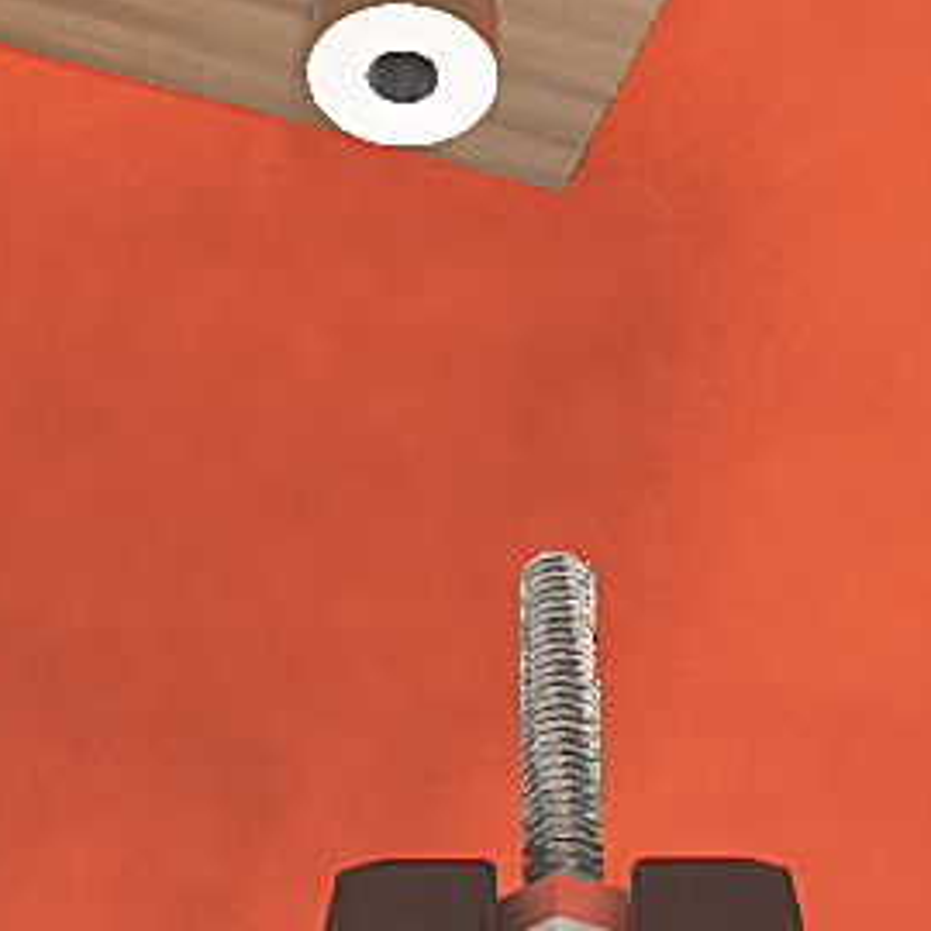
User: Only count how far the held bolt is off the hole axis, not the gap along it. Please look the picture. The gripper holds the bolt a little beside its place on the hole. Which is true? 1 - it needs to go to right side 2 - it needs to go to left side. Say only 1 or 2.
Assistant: 2

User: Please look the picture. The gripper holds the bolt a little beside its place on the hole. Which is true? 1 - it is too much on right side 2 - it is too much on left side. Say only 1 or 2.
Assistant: 1

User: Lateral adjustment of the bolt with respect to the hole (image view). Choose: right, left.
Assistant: Left

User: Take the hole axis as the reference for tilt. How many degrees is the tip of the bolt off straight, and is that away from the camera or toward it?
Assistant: 6°, away from the camera

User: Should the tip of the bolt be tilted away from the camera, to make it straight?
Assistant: No

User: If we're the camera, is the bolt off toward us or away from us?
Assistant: away from us

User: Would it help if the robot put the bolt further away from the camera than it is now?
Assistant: No

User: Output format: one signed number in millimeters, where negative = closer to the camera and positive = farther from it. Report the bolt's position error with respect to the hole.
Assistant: 2.8
